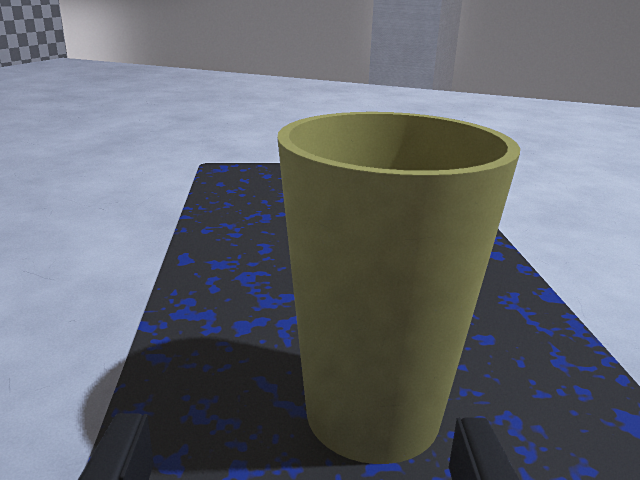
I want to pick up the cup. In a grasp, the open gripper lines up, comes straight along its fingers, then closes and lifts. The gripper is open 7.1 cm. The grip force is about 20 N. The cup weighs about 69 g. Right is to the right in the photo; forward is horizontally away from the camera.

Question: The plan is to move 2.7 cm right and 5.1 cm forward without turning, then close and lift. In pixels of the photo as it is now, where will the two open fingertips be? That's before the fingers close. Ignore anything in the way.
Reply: [278, 321] and [502, 325]

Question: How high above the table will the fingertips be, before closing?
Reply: 5.3 cm

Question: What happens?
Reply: It slips out as the fingers close.

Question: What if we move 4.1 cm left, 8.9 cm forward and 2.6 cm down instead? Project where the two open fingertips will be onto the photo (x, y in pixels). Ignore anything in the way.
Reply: [114, 321] and [293, 324]
